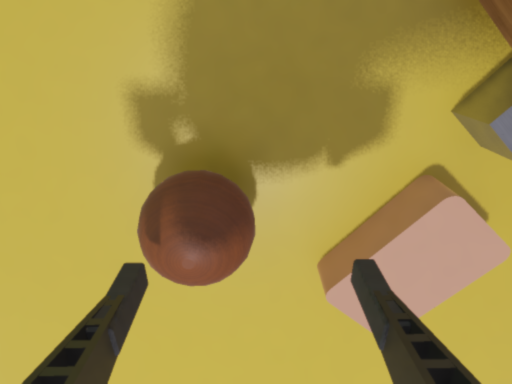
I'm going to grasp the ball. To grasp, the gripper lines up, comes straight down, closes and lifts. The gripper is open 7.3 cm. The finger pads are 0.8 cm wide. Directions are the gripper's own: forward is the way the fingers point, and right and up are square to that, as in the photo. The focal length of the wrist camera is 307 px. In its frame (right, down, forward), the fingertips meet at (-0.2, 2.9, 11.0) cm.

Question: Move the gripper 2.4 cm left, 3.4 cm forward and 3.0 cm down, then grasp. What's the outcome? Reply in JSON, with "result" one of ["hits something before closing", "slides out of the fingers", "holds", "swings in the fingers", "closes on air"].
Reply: {"result": "slides out of the fingers"}
